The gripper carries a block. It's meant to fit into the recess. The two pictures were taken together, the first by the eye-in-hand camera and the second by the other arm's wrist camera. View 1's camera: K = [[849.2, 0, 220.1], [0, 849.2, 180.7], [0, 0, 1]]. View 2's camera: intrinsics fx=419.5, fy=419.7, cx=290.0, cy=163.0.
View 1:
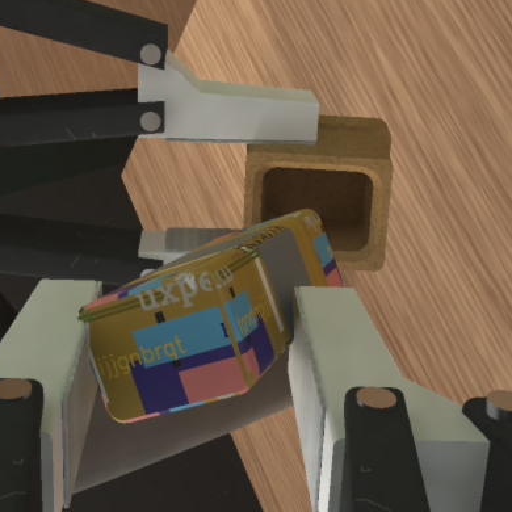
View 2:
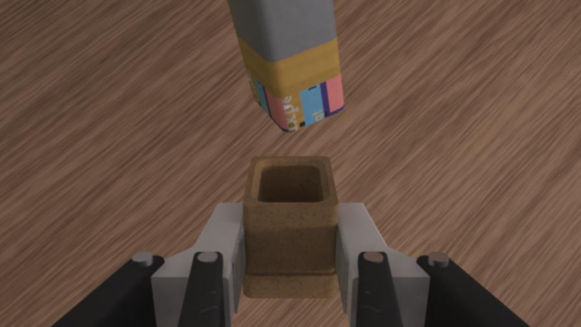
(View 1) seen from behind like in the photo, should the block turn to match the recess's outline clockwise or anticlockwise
clockwise
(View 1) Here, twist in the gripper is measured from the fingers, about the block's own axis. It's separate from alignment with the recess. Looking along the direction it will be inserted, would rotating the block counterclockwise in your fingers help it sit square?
No
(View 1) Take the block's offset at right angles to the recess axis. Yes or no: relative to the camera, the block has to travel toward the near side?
Yes
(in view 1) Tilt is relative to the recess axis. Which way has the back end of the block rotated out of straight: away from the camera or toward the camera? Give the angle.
Toward the camera, 10°
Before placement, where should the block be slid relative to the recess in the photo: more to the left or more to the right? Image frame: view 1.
It should be slid more to the right.
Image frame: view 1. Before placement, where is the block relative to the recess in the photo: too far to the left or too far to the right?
It's too far to the left.
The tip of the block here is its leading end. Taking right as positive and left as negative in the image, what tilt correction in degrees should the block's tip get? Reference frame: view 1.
-14°
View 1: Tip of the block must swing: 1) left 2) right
1
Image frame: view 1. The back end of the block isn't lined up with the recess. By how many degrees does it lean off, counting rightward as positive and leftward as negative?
-14°
